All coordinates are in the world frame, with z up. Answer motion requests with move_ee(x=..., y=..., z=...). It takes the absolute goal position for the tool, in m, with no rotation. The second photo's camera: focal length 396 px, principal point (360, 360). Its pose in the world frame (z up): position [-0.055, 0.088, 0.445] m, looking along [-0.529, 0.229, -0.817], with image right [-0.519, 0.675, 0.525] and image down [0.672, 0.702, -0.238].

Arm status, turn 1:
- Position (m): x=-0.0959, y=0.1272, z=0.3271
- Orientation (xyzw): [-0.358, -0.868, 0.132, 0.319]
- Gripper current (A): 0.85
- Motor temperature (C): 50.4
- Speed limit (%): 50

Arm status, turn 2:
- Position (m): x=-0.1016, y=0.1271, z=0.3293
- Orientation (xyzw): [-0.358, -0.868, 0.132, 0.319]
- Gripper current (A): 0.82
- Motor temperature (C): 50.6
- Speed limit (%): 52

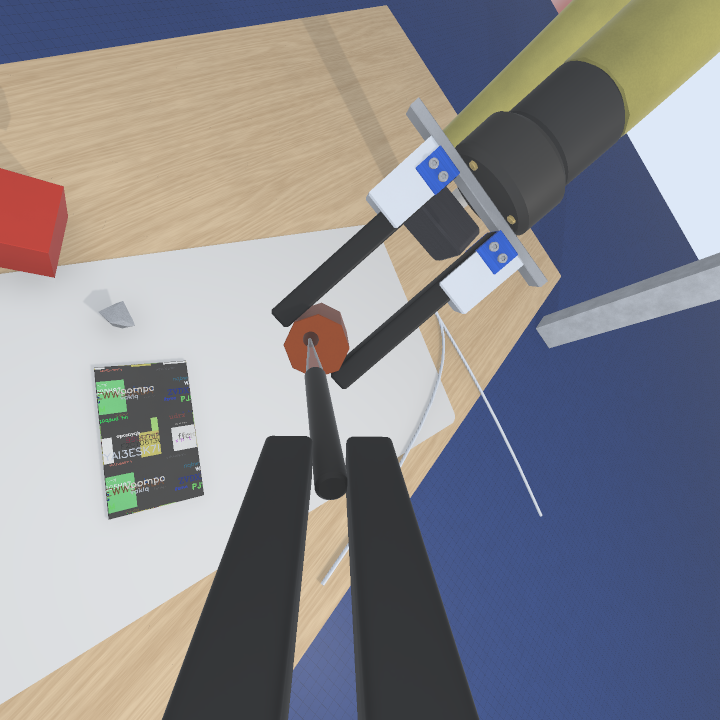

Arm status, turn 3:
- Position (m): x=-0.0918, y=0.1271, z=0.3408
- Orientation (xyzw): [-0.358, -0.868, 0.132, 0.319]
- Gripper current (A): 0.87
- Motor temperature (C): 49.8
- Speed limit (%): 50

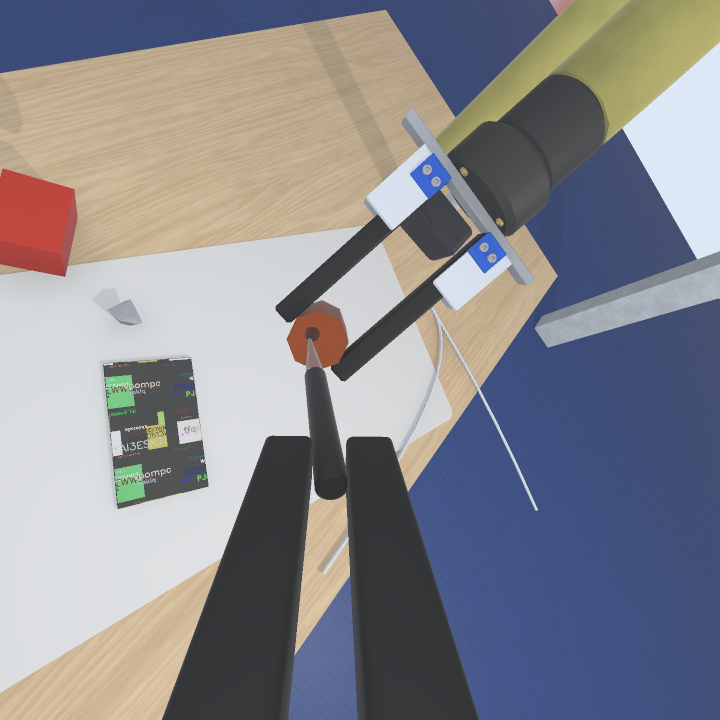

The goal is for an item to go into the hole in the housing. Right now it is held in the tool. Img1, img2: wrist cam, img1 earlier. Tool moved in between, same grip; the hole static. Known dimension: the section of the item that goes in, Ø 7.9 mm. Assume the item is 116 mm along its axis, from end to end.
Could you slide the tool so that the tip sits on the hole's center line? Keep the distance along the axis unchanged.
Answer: move_ee(x=-0.0904, y=0.1288, z=0.3396)
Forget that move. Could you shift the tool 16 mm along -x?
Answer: move_ee(x=-0.1078, y=0.1271, z=0.3408)
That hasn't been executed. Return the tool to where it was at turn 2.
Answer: move_ee(x=-0.1016, y=0.1271, z=0.3293)
